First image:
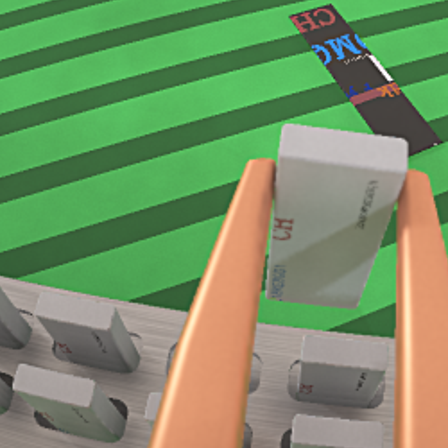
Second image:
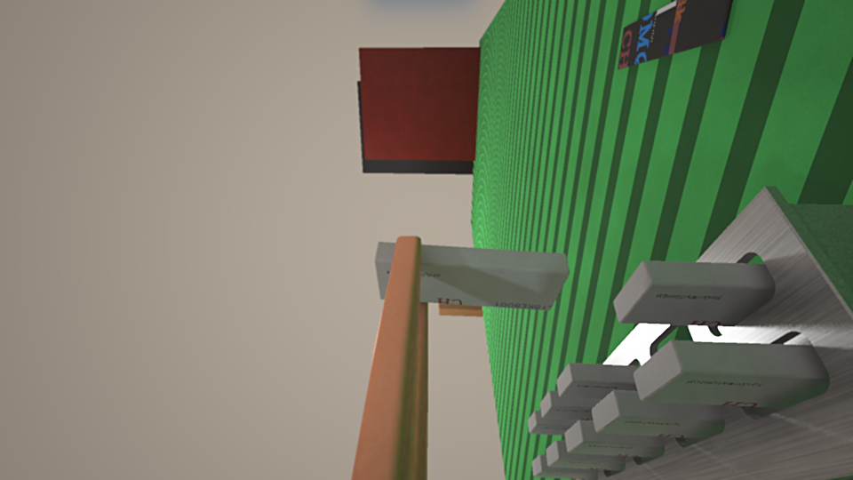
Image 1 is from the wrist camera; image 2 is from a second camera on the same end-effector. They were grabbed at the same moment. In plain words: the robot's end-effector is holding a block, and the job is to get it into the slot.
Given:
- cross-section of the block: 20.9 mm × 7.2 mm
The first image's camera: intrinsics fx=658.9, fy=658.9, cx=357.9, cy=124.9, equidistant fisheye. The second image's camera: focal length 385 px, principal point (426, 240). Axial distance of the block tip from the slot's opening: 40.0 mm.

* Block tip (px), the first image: (312, 291)
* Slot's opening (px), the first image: (213, 367)
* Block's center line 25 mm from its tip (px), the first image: (325, 234)
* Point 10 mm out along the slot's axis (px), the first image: (210, 355)
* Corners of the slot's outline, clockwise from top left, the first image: (171, 339), (264, 353), (257, 396), (162, 381)
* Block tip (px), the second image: (557, 283)
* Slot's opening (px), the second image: (669, 349)
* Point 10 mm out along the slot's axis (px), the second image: (637, 348)
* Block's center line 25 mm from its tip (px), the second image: (471, 277)
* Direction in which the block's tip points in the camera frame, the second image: [1.00, 0.06, -0.03]
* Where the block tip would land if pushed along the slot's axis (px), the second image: (700, 287)
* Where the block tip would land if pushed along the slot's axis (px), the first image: (305, 352)
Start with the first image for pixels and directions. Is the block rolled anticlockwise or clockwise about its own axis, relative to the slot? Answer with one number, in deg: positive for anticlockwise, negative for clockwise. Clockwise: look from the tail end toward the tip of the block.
2
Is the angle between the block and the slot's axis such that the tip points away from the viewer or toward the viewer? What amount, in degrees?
0°
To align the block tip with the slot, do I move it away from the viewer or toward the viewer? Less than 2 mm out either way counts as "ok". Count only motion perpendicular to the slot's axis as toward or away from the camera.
Toward
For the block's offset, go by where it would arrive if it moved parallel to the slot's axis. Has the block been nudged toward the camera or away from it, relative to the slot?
Away from it
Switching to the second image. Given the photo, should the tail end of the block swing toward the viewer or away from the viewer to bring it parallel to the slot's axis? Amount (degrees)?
Away, 2°
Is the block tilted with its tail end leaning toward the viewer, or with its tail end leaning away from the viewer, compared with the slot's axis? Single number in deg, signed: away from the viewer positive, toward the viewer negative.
-2
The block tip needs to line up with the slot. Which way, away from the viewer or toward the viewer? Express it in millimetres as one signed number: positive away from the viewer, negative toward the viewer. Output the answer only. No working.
17.8
